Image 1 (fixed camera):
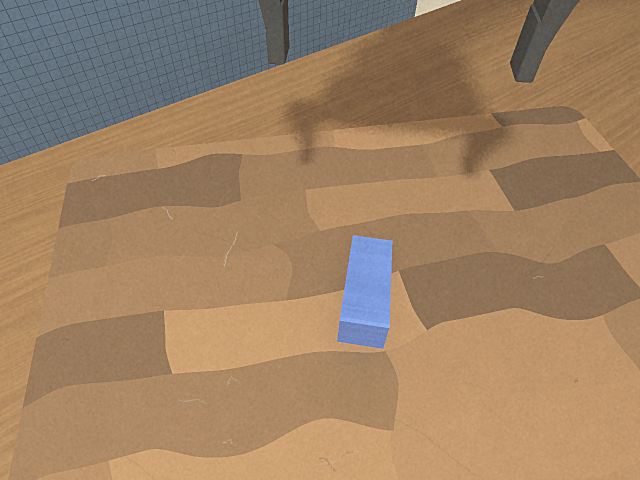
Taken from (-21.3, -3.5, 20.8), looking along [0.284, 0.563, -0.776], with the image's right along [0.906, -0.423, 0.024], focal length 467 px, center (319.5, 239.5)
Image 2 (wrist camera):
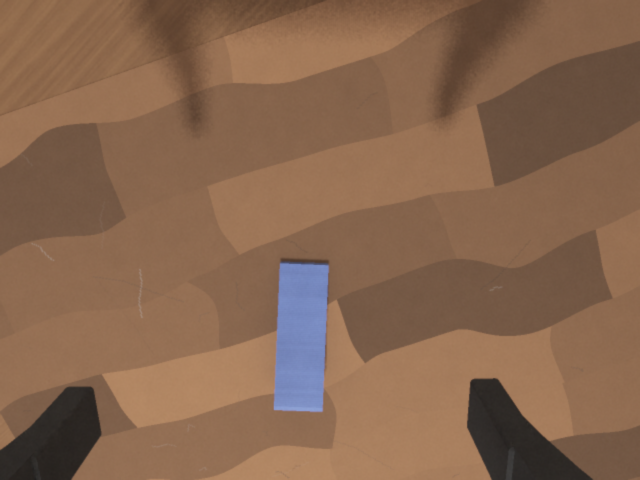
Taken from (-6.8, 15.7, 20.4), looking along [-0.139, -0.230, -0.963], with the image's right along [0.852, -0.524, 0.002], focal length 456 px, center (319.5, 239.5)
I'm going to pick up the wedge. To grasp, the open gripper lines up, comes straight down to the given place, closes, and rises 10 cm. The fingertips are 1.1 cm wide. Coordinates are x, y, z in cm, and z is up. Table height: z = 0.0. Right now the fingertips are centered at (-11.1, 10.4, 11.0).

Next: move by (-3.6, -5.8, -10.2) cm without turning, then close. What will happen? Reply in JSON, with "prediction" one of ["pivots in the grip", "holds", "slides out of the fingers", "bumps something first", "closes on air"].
{"prediction": "holds"}

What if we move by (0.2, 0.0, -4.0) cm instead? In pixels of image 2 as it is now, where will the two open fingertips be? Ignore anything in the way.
(163, 329) and (435, 324)

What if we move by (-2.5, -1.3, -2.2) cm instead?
(94, 434) and (389, 428)

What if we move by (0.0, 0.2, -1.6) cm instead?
(121, 368) and (446, 362)

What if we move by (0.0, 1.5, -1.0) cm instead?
(79, 341) and (428, 334)
